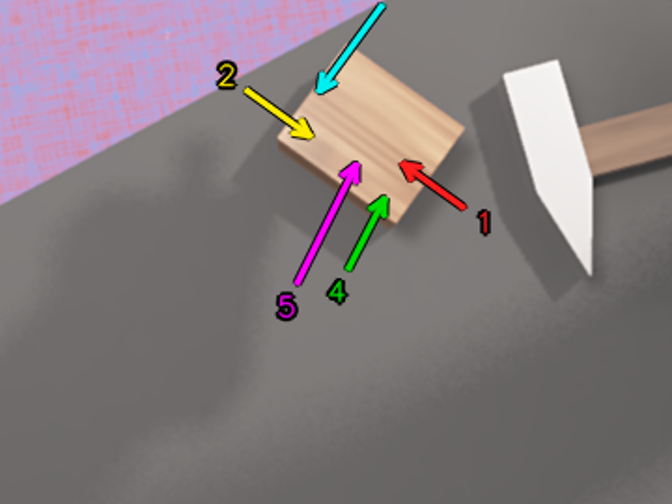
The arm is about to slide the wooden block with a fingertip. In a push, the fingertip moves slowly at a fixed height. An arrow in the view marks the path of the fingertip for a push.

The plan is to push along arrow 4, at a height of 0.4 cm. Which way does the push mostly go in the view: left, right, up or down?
up

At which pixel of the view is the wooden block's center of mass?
(368, 139)

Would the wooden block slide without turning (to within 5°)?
No.
